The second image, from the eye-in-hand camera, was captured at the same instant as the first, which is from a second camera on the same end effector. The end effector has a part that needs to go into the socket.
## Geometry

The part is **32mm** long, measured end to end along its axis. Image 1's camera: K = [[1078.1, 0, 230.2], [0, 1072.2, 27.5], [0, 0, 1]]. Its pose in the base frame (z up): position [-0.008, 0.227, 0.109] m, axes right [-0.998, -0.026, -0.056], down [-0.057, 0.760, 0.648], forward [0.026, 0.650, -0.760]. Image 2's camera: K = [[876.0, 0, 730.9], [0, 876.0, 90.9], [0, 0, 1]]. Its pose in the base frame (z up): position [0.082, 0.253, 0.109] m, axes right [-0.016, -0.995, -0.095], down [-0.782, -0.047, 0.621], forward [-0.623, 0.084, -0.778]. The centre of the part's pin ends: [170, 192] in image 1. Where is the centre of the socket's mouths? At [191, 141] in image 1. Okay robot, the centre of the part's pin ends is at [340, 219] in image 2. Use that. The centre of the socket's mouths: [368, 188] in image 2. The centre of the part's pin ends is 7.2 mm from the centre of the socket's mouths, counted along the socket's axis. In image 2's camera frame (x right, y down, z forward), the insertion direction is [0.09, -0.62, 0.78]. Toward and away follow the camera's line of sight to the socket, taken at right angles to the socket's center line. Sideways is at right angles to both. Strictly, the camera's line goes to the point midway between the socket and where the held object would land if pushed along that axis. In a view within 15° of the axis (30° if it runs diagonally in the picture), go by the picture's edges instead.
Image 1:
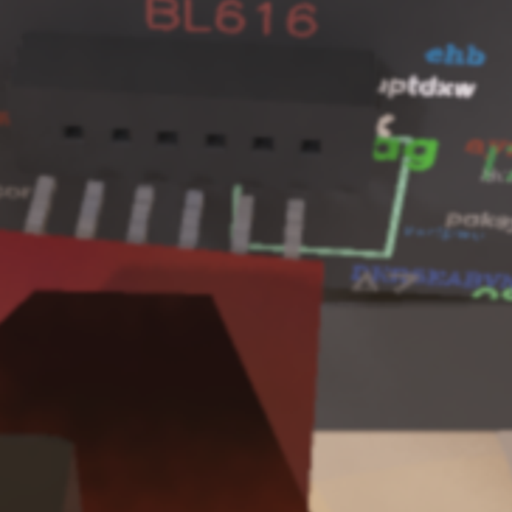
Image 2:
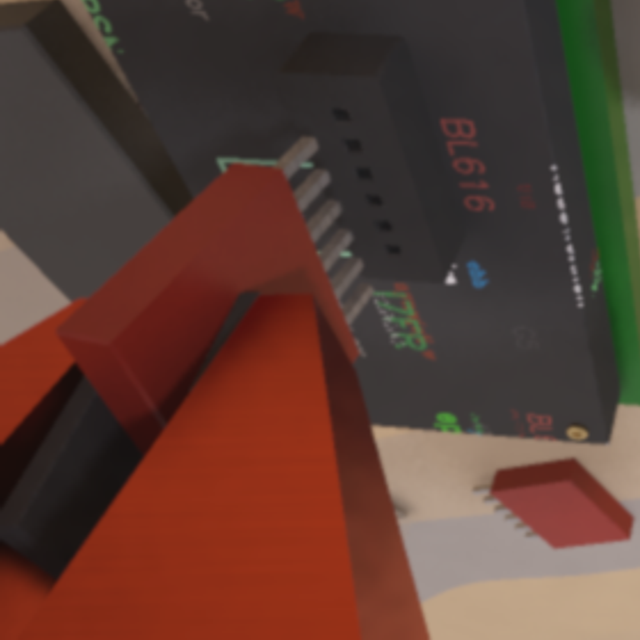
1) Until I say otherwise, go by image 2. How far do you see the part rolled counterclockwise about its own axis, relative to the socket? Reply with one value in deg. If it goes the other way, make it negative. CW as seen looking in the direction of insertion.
0.8

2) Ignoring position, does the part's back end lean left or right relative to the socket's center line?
left

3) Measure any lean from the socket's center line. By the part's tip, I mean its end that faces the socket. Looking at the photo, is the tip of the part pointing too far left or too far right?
It's pointing too far right.

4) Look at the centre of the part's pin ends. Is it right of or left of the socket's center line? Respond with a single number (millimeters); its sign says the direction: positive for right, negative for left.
-1.0

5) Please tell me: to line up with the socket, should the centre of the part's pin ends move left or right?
right
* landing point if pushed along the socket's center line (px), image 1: [177, 141]
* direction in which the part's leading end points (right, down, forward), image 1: [0.11, -0.74, 0.66]
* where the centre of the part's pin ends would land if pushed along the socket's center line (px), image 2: [364, 180]

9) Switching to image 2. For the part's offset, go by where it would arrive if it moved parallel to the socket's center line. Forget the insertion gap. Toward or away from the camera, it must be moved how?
Away from the camera

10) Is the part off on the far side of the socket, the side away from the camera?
No
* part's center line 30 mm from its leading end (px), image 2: [167, 423]
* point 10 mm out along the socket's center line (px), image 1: [183, 214]
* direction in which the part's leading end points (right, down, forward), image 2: [0.23, -0.57, 0.79]
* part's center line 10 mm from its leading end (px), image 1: [155, 280]
